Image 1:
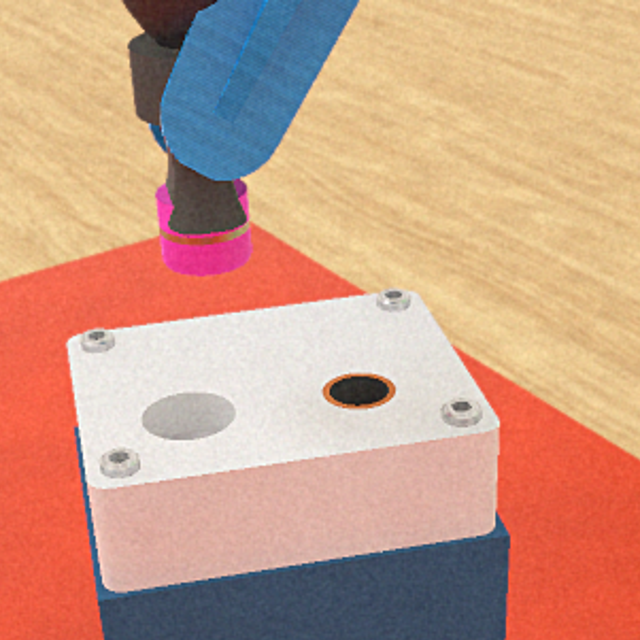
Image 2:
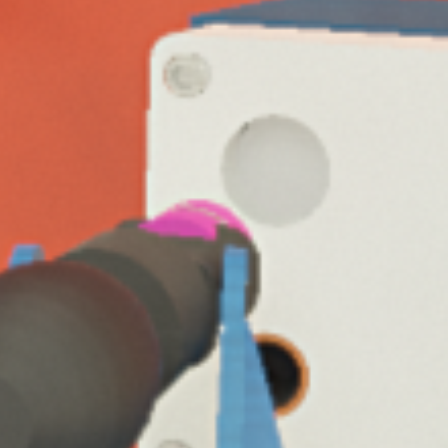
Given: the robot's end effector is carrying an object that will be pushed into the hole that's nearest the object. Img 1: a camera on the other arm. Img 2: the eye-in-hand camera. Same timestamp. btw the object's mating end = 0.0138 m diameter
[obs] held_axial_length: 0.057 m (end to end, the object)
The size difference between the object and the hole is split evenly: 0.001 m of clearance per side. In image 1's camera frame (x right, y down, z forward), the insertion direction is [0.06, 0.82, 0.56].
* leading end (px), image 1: (207, 257)
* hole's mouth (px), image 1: (188, 415)
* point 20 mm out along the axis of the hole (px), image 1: (176, 305)
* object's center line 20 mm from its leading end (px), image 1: (195, 130)
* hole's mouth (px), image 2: (275, 171)
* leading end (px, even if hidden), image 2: (202, 255)
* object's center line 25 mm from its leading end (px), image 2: (126, 313)
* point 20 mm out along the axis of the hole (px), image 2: (234, 199)
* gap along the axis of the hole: 28.0 mm
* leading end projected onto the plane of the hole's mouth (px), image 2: (263, 208)
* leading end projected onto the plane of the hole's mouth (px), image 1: (221, 415)
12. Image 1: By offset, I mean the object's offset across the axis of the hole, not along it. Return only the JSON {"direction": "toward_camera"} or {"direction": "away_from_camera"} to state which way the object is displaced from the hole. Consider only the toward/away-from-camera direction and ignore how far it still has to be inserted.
{"direction": "toward_camera"}
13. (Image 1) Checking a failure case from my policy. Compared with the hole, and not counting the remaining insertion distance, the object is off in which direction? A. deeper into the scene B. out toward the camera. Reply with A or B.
B
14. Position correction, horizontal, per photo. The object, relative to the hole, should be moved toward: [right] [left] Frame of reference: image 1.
Left
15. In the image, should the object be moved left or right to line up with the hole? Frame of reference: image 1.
Left
